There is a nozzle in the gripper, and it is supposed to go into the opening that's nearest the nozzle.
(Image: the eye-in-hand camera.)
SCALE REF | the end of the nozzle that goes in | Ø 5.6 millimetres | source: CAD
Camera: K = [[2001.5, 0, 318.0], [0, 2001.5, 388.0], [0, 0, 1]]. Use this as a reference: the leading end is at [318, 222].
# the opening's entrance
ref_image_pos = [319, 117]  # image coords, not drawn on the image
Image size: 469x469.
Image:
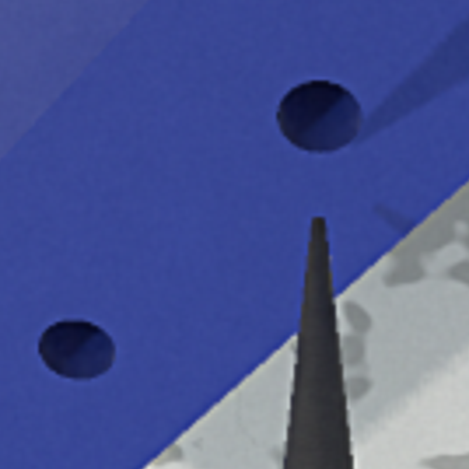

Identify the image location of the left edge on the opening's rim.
[277, 115]
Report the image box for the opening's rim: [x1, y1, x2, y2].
[277, 80, 361, 152]
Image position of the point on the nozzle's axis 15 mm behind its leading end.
[318, 348]
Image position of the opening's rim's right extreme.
[361, 119]
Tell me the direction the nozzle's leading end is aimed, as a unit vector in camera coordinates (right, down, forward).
[0.00, -0.64, 0.76]
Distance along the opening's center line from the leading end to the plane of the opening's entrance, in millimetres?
7 mm
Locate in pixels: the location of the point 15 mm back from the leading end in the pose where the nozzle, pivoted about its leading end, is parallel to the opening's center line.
[312, 347]
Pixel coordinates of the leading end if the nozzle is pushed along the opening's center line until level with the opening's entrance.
[321, 167]
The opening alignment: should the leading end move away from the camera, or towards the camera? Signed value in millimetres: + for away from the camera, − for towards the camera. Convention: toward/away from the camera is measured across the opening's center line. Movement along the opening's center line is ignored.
-5
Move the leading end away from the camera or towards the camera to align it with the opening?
towards
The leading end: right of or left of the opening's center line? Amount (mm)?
0 mm
